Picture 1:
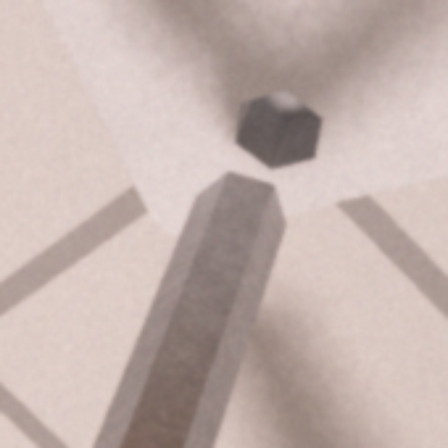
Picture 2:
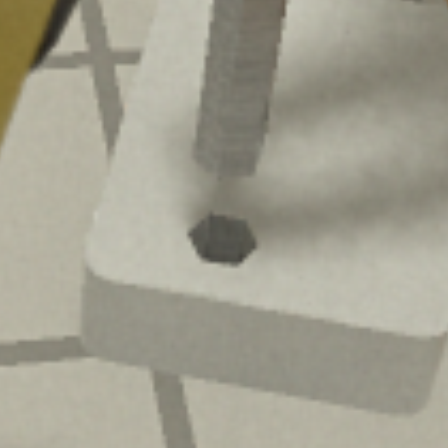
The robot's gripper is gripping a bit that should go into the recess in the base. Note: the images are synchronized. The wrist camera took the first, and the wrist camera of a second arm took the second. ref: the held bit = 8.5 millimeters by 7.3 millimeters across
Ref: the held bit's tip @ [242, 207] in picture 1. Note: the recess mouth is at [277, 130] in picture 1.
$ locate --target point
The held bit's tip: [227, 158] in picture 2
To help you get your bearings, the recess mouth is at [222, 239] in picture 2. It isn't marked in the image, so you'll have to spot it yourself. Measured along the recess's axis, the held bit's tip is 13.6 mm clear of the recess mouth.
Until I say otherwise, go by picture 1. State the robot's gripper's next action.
Turn the bit 23° clockwise, as seen from its rear end. Shift the bit 1 mm to the right and 1 mm toward the viewer. Then guide it straight in.
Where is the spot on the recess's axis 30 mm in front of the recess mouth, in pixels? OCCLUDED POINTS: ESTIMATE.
[211, 308]
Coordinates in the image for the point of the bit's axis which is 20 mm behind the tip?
[195, 335]
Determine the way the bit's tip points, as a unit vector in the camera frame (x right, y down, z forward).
[0.36, -0.56, 0.75]
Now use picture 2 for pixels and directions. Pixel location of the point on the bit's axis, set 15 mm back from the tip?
[241, 61]
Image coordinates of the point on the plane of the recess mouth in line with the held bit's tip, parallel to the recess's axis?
[216, 238]
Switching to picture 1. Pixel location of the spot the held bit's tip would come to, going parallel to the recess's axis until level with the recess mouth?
[270, 133]
